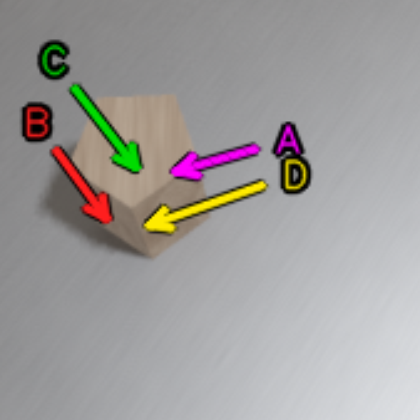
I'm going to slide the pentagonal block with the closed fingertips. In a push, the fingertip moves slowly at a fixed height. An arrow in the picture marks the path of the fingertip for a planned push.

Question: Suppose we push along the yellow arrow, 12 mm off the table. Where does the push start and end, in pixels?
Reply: From (262, 185) to (149, 225)

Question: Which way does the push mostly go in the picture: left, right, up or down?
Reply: left

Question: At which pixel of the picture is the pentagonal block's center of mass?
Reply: (144, 175)

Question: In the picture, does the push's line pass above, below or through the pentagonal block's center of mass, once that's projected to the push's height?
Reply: Below it

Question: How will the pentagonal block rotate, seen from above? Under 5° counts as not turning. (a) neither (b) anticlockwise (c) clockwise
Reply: c
